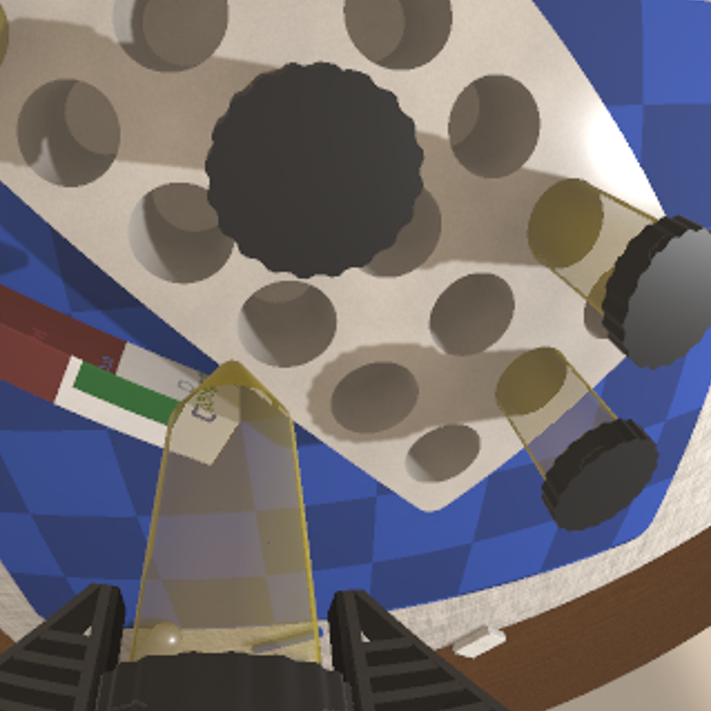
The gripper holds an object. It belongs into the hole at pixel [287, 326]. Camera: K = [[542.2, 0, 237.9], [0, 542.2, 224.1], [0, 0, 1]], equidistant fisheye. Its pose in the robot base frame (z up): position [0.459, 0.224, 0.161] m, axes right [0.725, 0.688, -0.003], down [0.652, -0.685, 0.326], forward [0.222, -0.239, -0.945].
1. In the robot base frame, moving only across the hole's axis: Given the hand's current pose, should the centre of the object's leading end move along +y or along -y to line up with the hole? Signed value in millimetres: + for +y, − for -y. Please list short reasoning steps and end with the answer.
Move right ≈ 14.0 mm, along [0.67, 0.74, 0.00]
Move farther from the camera ≈ -2.4 mm, along [0.74, -0.67, 0.00]
y: 14.0 × 0.74 + -2.4 × -0.67 = 12.0 mm
Answer: 12.0
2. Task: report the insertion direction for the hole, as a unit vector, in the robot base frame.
[0.00, 0.00, -1.00]
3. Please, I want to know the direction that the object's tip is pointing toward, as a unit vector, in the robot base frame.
[0.00, 0.00, -1.00]
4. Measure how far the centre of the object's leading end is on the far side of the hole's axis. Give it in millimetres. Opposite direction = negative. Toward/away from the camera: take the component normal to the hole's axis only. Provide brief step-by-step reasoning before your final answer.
Tip at (232, 371), hole at (287, 326)
Gap along the axis ≈ 15.4 mm
Pushed straight in, it lands at (232, 337)
Its miss has a component of 7.9 px farther from the camera
Scale that way ≈ 3.37 px/mm
Offset = 7.9 / 3.37 = 2.3 mm
Answer: 2.3
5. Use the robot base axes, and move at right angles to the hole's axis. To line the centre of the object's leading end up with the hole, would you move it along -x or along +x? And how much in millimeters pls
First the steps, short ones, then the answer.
Move right ≈ 14.0 mm, along [0.67, 0.74, 0.00]
Move farther from the camera ≈ -2.4 mm, along [0.74, -0.67, 0.00]
x: 14.0 × 0.67 + -2.4 × 0.74 = 7.6 mm
Answer: 7.6 mm +x
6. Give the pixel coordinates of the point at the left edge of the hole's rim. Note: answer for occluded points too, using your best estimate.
(237, 329)
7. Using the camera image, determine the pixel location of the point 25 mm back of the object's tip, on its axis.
(230, 443)
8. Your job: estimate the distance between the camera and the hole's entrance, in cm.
13.8 cm
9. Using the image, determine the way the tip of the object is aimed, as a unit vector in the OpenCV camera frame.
[0.00, -0.33, 0.95]
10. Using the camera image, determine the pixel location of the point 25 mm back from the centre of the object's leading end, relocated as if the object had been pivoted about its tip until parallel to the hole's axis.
(230, 443)
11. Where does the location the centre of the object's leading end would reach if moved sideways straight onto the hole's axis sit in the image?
(292, 359)
